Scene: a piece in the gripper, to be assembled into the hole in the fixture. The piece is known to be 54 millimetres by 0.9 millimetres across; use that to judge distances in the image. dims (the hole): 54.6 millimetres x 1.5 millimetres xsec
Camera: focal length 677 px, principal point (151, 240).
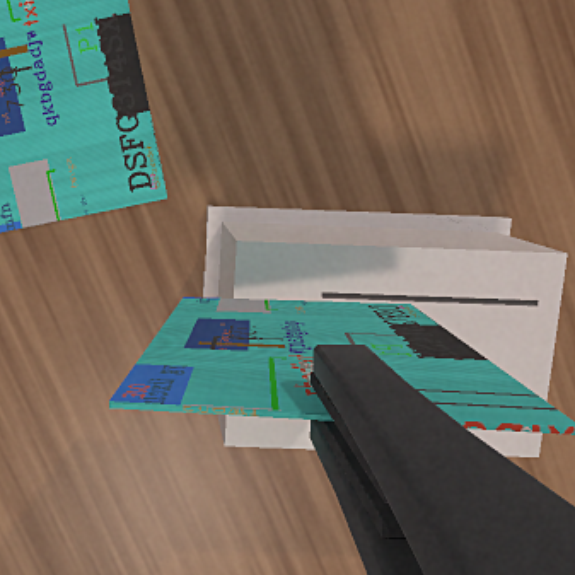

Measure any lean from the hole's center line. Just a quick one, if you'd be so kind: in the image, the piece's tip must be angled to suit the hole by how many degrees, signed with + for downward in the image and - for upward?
-5.2°

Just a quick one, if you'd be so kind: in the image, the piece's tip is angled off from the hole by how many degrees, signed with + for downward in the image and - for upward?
+5.2°

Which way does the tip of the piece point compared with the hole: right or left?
Right

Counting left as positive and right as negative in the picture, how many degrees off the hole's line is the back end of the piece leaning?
8.9°

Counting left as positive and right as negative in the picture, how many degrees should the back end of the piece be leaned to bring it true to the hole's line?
-8.9°

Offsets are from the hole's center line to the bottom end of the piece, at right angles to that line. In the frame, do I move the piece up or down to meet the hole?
down

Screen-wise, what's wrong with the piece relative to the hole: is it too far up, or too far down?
It's too far up on the screen.

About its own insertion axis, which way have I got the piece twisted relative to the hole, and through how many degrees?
Counterclockwise, through 2.2 degrees.

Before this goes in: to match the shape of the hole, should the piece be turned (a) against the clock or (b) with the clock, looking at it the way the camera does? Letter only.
b

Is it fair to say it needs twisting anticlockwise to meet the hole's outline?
No

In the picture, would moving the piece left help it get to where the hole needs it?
No

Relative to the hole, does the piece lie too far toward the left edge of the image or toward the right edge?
It lies too far toward the left edge.
